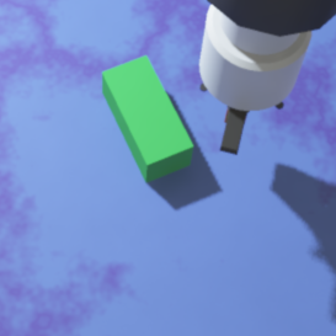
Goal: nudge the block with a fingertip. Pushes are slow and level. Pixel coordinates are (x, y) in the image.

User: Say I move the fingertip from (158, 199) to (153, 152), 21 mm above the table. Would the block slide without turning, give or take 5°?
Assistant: Yes
